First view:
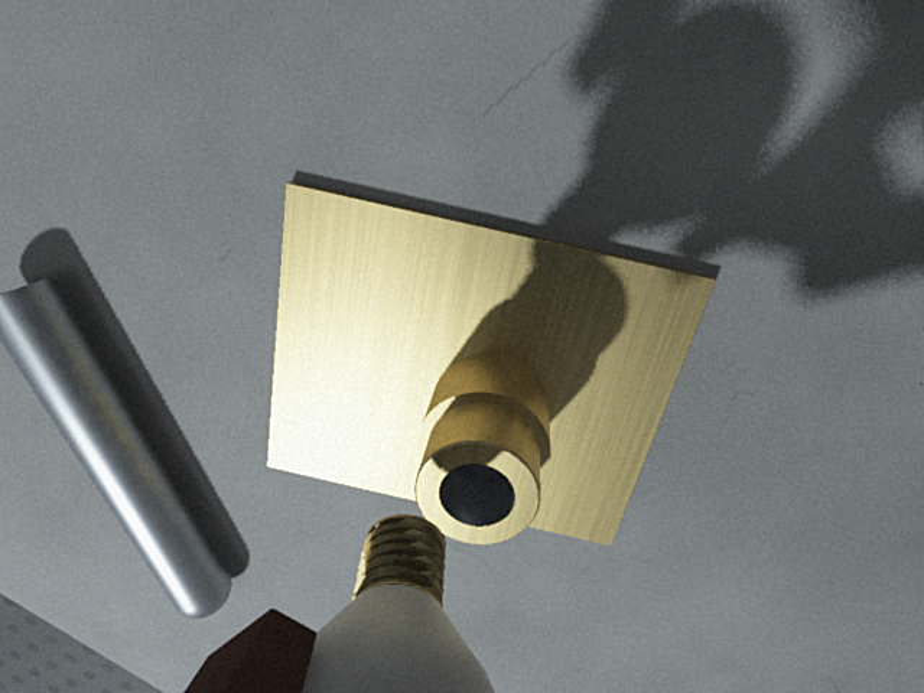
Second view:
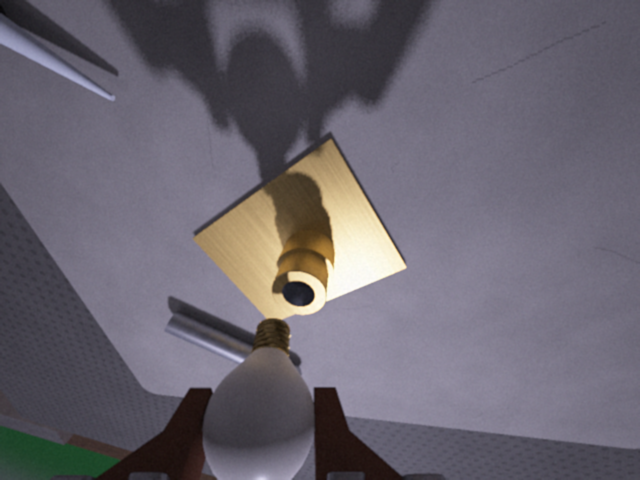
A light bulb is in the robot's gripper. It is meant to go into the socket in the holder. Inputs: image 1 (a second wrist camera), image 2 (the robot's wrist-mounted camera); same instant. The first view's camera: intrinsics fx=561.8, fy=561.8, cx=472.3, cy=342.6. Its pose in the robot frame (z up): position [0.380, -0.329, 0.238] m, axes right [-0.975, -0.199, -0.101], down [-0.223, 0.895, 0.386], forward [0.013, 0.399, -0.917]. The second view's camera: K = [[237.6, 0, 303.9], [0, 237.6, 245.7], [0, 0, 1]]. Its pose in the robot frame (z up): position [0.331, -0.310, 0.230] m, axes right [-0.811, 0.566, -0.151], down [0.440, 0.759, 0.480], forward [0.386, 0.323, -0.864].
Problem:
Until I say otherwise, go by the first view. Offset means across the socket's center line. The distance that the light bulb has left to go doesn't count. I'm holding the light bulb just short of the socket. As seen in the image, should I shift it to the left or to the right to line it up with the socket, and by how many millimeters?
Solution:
To the right, 9 mm
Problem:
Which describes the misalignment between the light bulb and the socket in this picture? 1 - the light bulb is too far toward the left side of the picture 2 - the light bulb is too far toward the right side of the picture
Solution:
1
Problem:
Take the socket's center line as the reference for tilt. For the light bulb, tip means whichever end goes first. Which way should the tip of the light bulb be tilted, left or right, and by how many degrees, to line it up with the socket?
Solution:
Right, 6.9 degrees
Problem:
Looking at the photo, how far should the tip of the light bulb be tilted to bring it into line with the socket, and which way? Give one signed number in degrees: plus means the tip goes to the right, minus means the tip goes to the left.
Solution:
6.9°
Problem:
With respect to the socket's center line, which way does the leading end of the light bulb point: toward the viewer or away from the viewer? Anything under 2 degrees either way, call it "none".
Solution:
toward
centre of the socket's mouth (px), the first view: x=476, y=495
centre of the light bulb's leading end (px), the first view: x=405, y=540
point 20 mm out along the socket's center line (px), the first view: x=462, y=591
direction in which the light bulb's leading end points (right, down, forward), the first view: [0.00, -0.49, 0.87]
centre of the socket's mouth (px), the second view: x=298, y=294
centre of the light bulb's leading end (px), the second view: x=273, y=329
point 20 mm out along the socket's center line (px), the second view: x=287, y=337
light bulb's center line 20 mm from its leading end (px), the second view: x=265, y=387
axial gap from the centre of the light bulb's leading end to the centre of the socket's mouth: 12 mm
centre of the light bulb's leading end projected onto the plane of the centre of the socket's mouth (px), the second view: x=281, y=305
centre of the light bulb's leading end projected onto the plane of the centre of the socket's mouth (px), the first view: x=420, y=490
